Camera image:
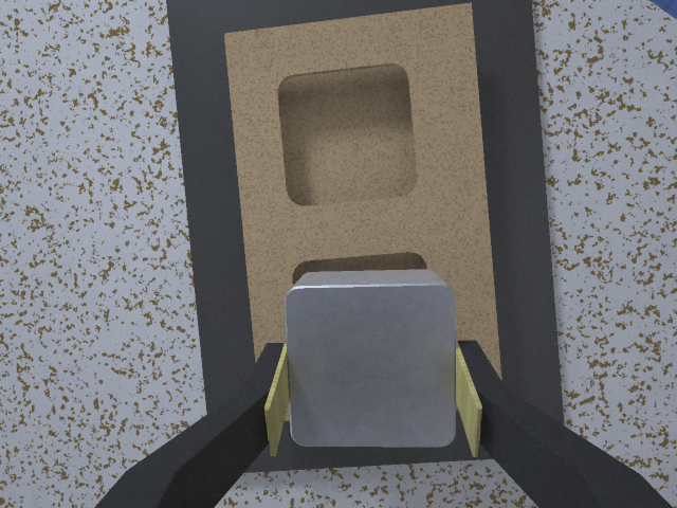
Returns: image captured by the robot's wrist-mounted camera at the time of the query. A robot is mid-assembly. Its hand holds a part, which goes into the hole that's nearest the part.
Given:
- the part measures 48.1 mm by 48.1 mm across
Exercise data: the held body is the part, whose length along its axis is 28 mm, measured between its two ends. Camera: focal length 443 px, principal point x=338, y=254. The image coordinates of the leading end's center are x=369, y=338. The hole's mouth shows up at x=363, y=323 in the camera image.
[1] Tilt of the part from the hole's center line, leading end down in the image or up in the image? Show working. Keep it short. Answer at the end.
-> Leading end at x=369, y=338
20 mm back along its center line: x=370, y=358
If it were straight, that would be at x=370, y=353
The difference has a component of 5.1 px down in the image
At about 3.29 px/mm, that's 5.1 / 3.29 = 1.6 mm
Its tail end leans asin(1.6 / 20) = 5° that way, so its leading end points up in the image
So: up

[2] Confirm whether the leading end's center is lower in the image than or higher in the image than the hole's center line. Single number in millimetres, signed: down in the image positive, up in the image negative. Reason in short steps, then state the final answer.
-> Leading end at x=369, y=338, hole at x=363, y=323
Gap along the axis ≈ 18.8 mm
Pushed straight in, it lands at x=369, y=328
Its miss has a component of 4.4 px down in the image
Scale that way ≈ 2.56 px/mm
Offset = 4.4 / 2.56 = 1.7 mm
So: 1.7

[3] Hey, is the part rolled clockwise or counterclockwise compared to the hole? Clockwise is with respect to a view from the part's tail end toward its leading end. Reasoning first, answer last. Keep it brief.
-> Across its leading end, its midline runs from x=302, y=339 to x=438, y=338
Matched to the hole, that would run from x=302, y=343 to x=438, y=333
So it's rolled about 4° clockwise
So: clockwise

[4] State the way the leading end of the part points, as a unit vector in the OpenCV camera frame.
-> [0.06, -0.11, 0.99]

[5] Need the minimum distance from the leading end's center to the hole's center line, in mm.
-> 2.9
